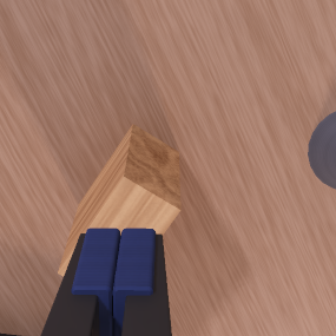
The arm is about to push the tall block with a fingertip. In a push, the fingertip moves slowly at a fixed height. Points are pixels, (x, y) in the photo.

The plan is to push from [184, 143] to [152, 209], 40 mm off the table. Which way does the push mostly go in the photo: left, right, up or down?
down

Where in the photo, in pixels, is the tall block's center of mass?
[123, 207]

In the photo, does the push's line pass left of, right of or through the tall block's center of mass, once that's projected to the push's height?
Right of it

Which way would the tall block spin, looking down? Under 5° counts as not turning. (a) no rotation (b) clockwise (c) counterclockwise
b
